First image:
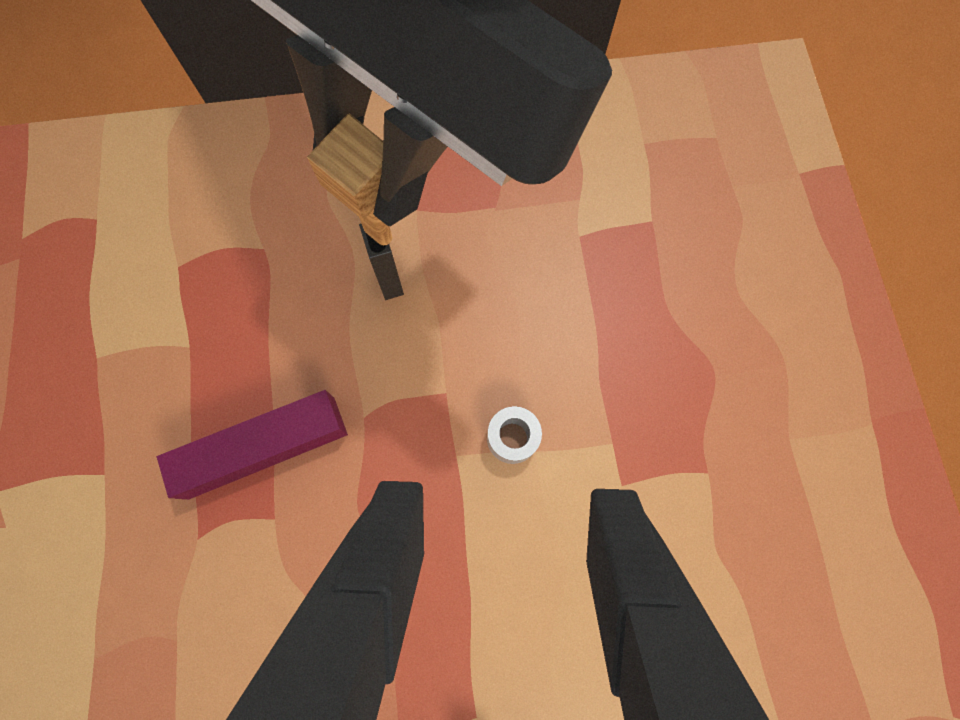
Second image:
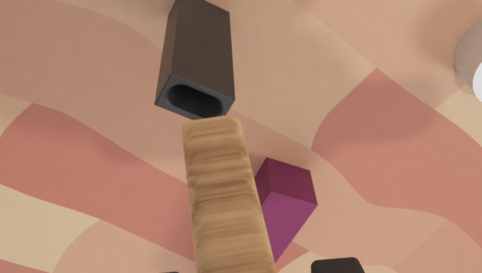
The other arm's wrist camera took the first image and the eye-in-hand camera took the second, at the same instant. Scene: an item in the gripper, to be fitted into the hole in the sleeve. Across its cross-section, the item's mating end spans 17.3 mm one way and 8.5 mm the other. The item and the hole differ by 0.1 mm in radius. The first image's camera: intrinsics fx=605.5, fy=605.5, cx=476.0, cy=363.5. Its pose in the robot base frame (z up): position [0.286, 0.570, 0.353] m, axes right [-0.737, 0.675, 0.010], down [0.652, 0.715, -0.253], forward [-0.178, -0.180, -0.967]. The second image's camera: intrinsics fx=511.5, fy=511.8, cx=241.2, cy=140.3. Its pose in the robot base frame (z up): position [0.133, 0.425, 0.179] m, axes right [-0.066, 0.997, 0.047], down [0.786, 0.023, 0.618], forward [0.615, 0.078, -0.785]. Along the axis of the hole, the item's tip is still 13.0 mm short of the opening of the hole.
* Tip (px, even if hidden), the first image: (377, 232)
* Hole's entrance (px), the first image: (375, 237)
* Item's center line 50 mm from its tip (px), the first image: (364, 193)
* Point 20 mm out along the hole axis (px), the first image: (369, 220)
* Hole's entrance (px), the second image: (194, 103)
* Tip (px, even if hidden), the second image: (211, 127)
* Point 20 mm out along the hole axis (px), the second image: (192, 143)
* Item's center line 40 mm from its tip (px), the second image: (230, 238)
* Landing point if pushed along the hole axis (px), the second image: (211, 102)
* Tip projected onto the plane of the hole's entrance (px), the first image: (381, 243)
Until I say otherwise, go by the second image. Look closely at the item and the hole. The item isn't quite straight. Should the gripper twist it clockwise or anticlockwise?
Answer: clockwise
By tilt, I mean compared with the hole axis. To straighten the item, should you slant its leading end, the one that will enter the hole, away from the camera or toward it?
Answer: away
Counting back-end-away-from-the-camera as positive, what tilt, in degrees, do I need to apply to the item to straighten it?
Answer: -3 degrees
